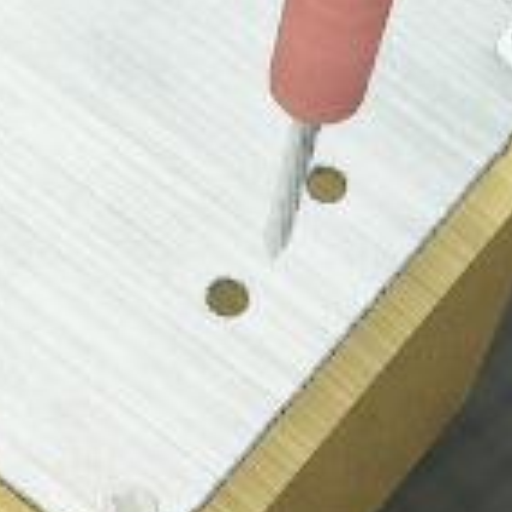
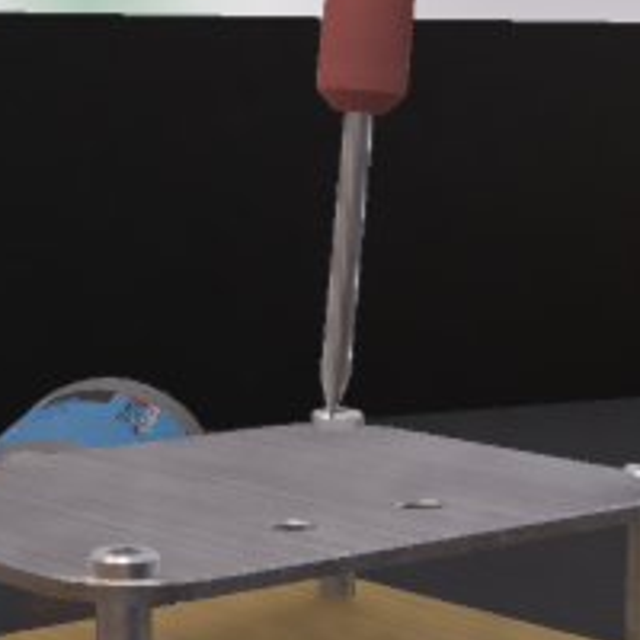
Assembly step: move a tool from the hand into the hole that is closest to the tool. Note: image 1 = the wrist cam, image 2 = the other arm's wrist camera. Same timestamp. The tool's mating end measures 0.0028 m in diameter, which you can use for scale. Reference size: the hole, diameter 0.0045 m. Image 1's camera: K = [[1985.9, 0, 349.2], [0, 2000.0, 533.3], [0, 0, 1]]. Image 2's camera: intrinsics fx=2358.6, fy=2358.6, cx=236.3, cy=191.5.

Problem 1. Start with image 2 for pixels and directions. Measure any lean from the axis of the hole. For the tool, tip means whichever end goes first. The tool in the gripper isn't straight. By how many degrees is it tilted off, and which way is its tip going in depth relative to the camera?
3°, tip toward the camera

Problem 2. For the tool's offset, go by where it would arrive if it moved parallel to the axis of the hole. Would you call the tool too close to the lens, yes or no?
Yes

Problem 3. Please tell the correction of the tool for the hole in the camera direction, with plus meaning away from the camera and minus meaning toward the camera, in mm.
+1.5 mm

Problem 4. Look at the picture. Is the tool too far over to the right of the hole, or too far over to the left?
right

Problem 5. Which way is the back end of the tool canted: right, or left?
It's canted right.
